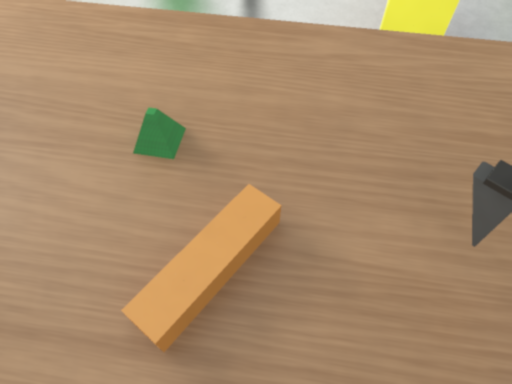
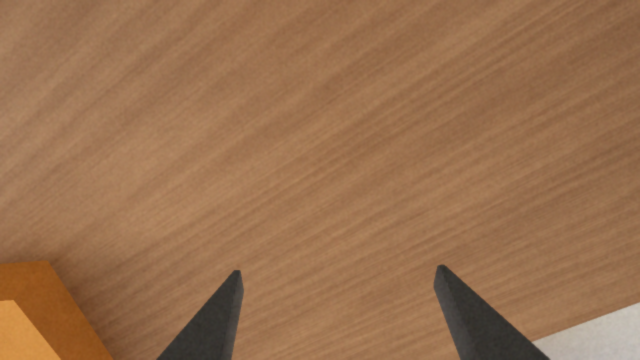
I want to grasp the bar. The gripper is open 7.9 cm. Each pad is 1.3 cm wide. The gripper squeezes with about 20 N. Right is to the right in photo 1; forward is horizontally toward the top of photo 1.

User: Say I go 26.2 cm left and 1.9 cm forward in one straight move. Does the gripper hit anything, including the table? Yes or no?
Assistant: No
